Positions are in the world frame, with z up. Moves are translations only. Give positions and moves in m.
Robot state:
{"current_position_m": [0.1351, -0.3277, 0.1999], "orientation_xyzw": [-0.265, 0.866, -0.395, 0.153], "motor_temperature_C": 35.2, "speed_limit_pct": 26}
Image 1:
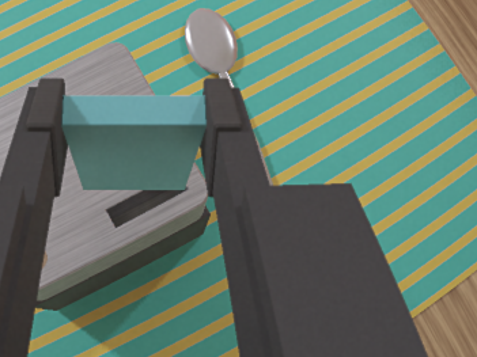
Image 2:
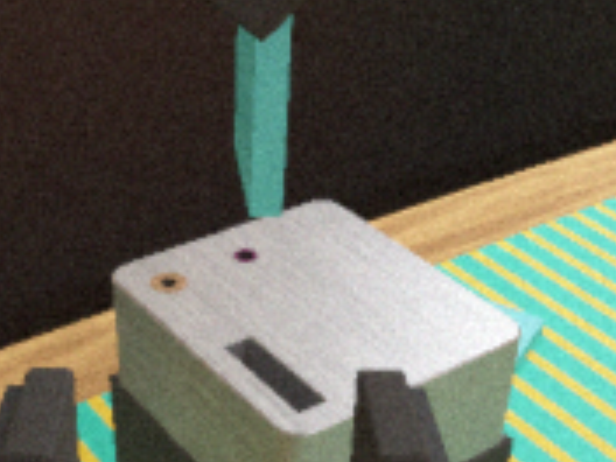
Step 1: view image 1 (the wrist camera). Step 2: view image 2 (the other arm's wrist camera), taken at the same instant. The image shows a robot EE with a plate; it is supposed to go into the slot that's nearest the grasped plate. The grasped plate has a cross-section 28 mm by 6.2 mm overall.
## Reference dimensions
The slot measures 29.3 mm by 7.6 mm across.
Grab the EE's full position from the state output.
[0.1351, -0.3277, 0.1999]
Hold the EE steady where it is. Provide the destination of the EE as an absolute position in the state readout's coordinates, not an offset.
[0.1351, -0.3277, 0.1999]
